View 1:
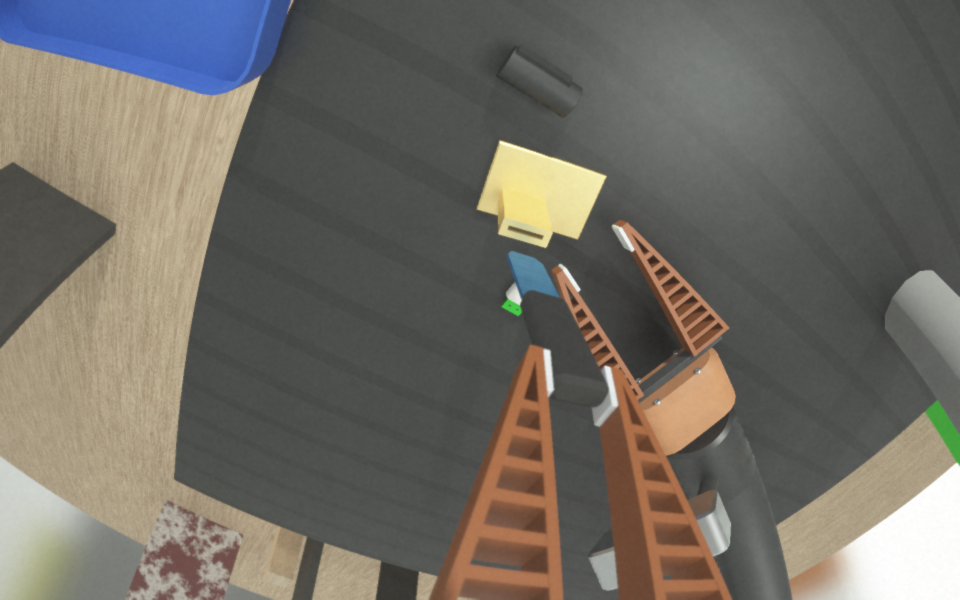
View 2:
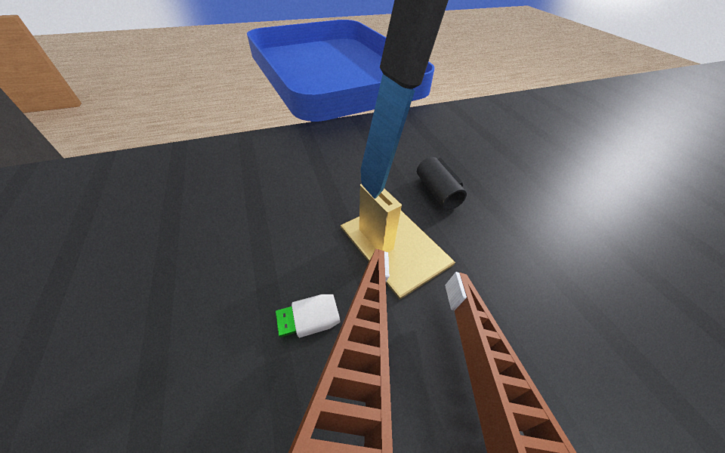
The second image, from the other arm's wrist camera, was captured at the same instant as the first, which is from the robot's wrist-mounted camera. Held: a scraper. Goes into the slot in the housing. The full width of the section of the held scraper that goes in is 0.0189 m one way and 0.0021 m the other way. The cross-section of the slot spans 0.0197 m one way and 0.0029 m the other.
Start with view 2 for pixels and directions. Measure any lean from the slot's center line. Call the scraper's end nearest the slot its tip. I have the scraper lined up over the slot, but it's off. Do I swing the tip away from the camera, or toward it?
Away from the camera.

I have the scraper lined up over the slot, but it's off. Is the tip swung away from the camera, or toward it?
Toward the camera.

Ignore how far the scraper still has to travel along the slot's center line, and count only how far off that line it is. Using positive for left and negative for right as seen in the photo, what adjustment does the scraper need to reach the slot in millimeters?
-6.6 mm

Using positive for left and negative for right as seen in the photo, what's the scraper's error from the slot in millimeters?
+6.6 mm

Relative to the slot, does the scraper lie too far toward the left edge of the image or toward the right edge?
It lies too far toward the left edge.

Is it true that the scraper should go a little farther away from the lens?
Yes

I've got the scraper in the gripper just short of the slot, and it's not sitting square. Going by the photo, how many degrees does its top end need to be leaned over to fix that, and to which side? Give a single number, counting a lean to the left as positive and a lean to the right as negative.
10°

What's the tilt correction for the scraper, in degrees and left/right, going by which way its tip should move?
10° right

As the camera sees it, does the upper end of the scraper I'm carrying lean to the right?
Yes
